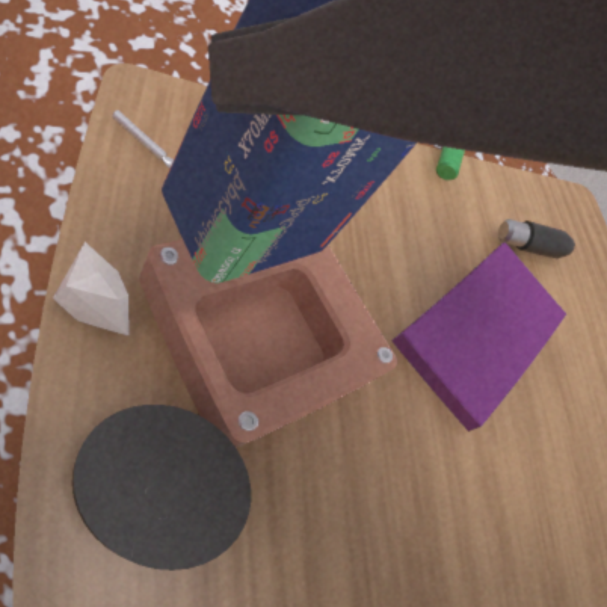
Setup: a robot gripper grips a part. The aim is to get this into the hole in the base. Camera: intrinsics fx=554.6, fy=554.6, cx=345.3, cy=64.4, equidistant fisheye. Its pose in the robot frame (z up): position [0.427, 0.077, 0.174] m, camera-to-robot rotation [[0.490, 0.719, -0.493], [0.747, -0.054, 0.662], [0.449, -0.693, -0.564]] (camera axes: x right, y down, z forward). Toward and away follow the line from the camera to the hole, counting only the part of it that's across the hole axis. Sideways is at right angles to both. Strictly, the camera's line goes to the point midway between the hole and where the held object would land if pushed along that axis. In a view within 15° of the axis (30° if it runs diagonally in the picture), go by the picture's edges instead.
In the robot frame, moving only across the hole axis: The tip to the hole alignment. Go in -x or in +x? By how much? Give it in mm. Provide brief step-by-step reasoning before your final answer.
Move right ≈ 25.9 mm, along [0.88, 0.48, 0.00]
Move away from the camera ≈ -3.2 mm, along [-0.48, 0.88, 0.00]
x: 25.9 × 0.88 + -3.2 × -0.48 = 24.3 mm
Final answer: 24.3 mm +x

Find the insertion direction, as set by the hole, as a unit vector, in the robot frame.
[0.00, 0.00, -1.00]

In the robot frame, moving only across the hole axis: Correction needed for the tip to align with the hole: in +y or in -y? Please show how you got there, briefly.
Move right ≈ 25.9 mm, along [0.88, 0.48, 0.00]
Move away from the camera ≈ -3.2 mm, along [-0.48, 0.88, 0.00]
y: 25.9 × 0.48 + -3.2 × 0.88 = 9.6 mm
Final answer: +y

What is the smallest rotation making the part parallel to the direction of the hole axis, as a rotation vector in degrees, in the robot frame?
[3, 2, 0]

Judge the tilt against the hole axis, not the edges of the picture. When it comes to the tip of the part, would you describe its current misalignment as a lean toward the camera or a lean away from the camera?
Toward

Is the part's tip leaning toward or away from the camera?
It's leaning toward the camera.

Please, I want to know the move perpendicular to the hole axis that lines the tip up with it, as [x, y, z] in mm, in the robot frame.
[24.2, 9.6, 0.0]

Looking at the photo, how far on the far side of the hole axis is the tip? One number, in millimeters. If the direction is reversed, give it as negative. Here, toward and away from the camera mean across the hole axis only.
3.2

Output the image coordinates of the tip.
x=246, y=217

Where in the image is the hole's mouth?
x=273, y=325

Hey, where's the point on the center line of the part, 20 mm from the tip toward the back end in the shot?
x=275, y=174

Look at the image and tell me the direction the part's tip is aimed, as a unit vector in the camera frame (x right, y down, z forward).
[-0.47, 0.71, 0.52]

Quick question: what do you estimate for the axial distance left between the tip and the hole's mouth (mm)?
31.8

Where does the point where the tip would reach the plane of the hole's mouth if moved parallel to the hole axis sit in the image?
x=214, y=267

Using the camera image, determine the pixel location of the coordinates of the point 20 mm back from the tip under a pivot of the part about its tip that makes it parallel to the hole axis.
x=272, y=176

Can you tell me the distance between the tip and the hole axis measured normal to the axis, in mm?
26.1

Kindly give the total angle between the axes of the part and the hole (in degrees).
3
